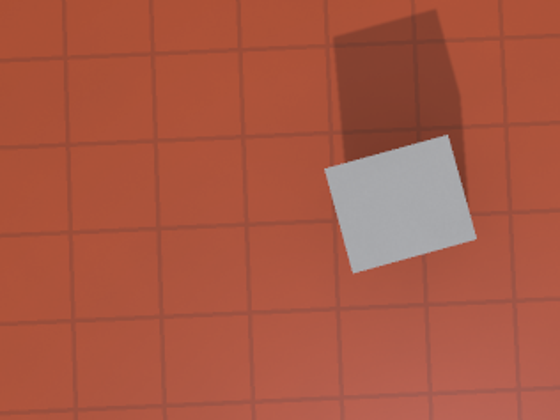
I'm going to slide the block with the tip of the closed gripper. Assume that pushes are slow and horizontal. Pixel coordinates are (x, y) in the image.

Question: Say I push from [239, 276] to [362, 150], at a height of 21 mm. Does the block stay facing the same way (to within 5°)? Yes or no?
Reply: No
